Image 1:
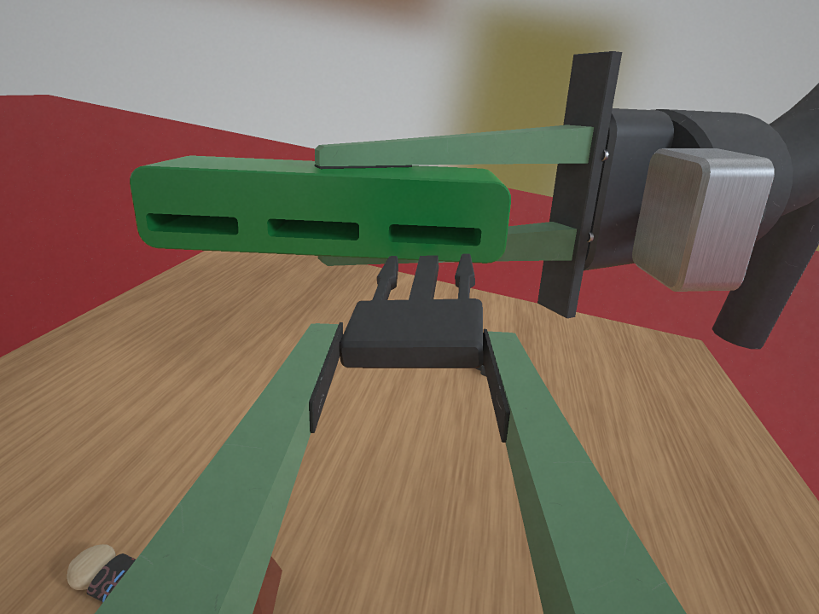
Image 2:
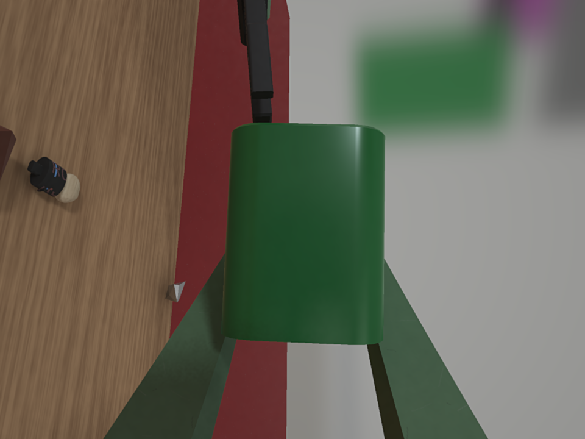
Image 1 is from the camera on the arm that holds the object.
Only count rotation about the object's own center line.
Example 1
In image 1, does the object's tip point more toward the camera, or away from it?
Away
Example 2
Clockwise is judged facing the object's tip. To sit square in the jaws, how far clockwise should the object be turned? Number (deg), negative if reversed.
-7.0
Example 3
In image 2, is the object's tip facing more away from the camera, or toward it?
Toward
